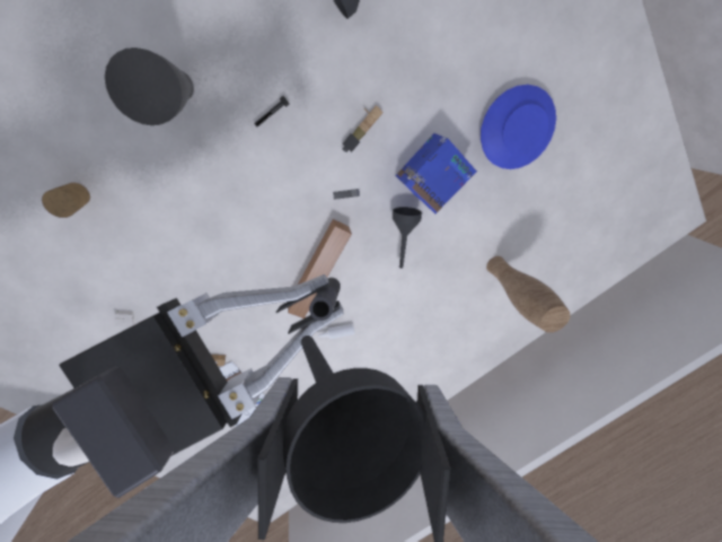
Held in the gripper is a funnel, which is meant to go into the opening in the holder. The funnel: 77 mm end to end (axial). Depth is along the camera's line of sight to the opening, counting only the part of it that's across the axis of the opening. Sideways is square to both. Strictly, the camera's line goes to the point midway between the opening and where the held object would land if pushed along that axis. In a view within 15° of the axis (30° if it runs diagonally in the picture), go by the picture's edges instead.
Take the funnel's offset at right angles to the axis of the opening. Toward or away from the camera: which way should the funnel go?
Toward the camera
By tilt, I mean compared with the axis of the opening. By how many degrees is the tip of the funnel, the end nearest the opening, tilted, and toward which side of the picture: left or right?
18° to the left
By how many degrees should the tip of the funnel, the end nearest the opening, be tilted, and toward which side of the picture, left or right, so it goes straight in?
18° to the right
